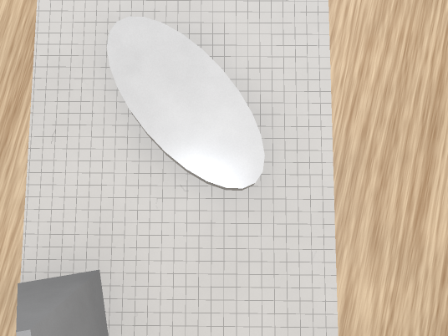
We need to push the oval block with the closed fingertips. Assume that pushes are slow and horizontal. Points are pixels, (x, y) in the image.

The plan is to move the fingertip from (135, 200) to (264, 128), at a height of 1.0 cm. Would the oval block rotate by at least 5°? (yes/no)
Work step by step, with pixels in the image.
In the image, it goes mostly right.
The center of mass is at (184, 102).
The push's line passes below the center of mass.
Pushing right, below the center of mass, turns it counterclockwise.
Answer: yes
